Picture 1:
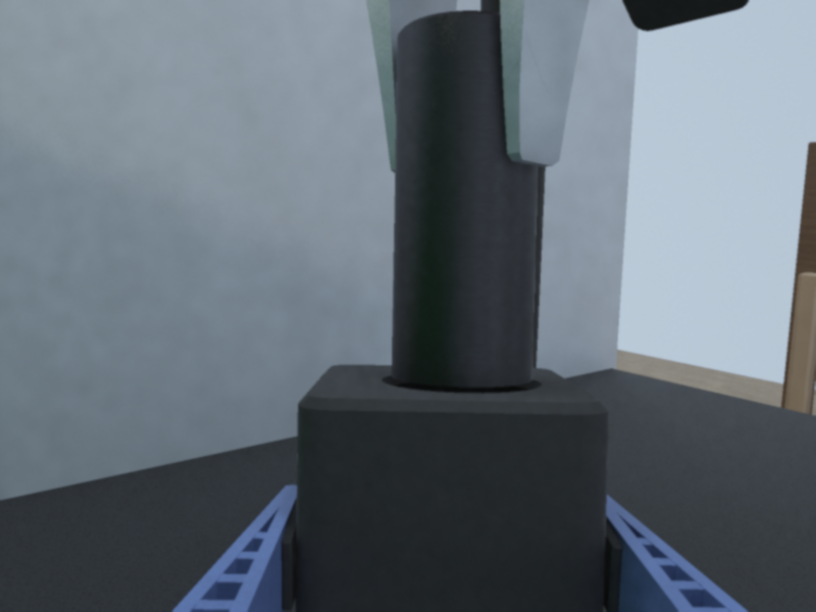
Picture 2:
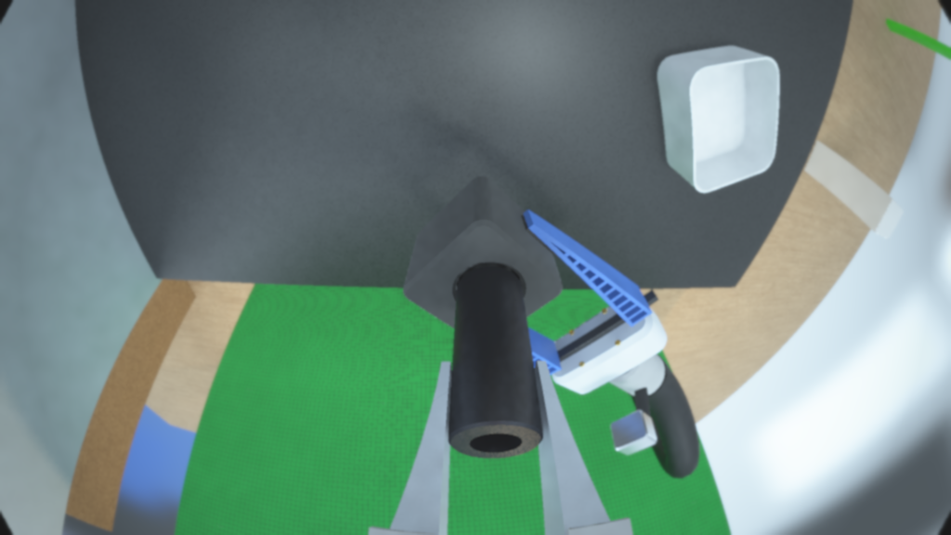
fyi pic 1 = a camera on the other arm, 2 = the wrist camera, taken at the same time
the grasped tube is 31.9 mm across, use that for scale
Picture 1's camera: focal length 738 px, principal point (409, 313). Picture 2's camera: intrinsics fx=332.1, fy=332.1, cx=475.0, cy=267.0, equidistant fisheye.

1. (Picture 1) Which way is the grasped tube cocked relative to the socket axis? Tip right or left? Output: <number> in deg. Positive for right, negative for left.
0
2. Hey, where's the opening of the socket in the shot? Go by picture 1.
(461, 381)
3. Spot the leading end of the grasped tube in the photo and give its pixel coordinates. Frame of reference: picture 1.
(461, 376)
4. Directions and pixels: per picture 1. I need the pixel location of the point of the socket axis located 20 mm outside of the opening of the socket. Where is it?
(463, 293)
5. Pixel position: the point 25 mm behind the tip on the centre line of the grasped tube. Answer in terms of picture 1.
(463, 266)
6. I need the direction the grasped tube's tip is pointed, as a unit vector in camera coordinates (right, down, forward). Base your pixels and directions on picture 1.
[-0.02, 1.00, 0.04]
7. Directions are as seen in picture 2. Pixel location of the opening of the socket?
(489, 291)
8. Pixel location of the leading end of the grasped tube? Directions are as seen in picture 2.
(489, 292)
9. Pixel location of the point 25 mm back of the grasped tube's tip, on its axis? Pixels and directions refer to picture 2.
(491, 331)
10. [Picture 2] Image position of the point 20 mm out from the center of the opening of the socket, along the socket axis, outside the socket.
(490, 321)
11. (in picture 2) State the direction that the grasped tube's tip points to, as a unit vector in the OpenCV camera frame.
[0.00, -0.60, 0.80]
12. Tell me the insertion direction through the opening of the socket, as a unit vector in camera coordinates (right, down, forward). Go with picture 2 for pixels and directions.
[0.00, -0.60, 0.80]
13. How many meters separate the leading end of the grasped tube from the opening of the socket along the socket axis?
0.0010 m
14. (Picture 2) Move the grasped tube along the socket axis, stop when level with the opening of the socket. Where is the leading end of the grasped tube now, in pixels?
(489, 291)
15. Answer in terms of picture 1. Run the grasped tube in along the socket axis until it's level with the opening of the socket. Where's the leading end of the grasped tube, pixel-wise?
(461, 381)
